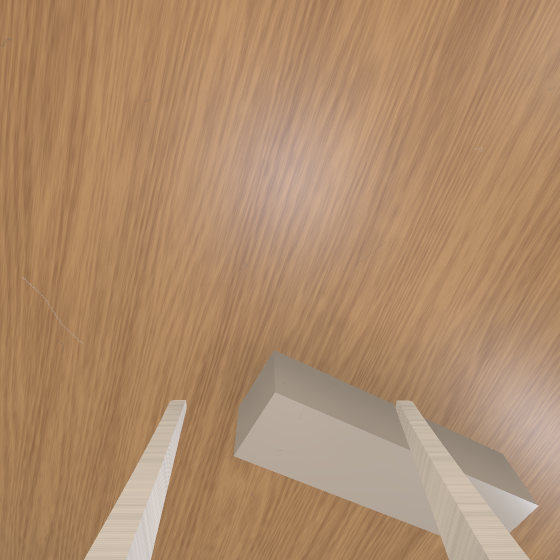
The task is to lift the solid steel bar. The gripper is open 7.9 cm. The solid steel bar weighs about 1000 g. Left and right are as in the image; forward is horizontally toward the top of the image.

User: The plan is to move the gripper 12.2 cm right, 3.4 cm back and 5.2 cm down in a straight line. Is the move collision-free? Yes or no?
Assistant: No
